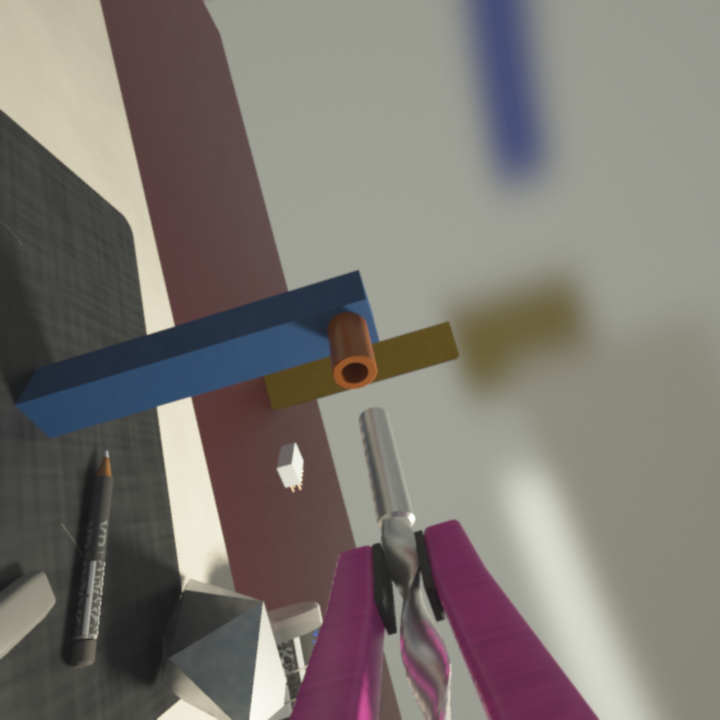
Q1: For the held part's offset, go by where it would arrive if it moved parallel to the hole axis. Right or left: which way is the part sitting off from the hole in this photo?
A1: right
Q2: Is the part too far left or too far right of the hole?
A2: right
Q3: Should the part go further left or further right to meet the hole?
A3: left
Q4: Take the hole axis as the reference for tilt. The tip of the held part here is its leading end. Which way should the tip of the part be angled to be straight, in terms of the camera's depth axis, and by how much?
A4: Toward the camera, 2.3°
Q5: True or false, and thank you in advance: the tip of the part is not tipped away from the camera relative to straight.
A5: False
